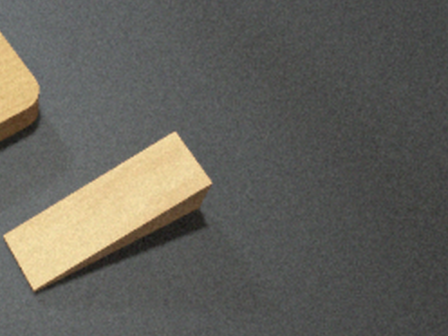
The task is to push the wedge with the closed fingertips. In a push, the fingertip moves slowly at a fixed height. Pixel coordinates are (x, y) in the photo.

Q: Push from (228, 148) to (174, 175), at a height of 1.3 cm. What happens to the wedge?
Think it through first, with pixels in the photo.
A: In the photo, it goes mostly left.
The center of mass is at (125, 204). Projected to the push's height, it's at (127, 198).
The push's line passes through the center of mass.
Pushing left, through the center of mass, slides it with almost no turn.
Answer: It slides along with almost no turn.
